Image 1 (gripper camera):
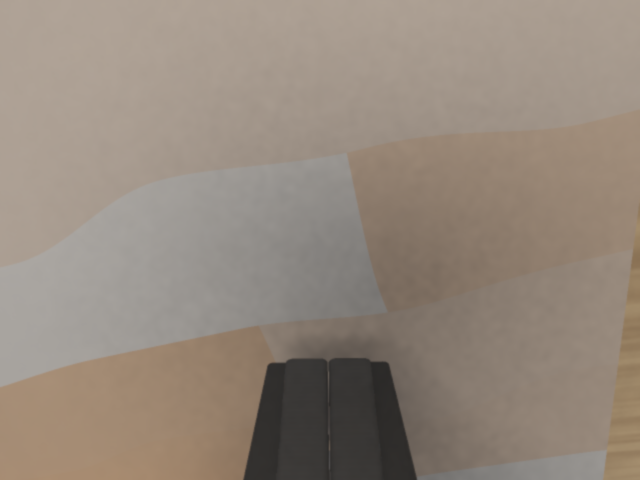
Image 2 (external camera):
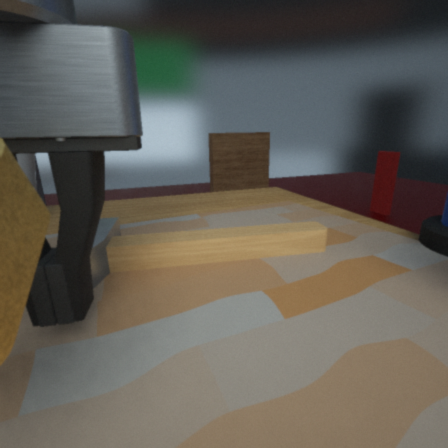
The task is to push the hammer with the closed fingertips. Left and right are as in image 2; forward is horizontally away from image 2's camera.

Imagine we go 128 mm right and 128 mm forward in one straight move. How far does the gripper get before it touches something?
About 105 mm
